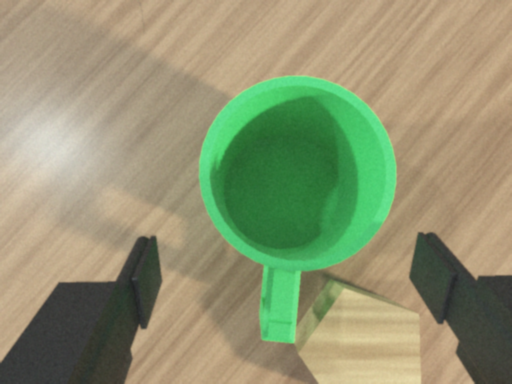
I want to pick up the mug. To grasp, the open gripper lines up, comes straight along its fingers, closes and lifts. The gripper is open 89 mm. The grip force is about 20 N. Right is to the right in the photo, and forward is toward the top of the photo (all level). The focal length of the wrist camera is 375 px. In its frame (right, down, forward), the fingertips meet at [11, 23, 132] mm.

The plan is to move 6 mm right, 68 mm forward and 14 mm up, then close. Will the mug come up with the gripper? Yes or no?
No

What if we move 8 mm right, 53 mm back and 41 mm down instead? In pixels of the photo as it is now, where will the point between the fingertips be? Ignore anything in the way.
[296, 369]

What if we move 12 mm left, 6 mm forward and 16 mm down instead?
[252, 239]

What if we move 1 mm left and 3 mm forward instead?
[284, 248]

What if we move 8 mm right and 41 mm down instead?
[295, 249]

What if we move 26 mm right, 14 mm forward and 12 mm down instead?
[351, 216]

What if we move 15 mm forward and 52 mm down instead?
[276, 217]

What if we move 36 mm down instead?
[279, 250]

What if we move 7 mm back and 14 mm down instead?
[283, 273]
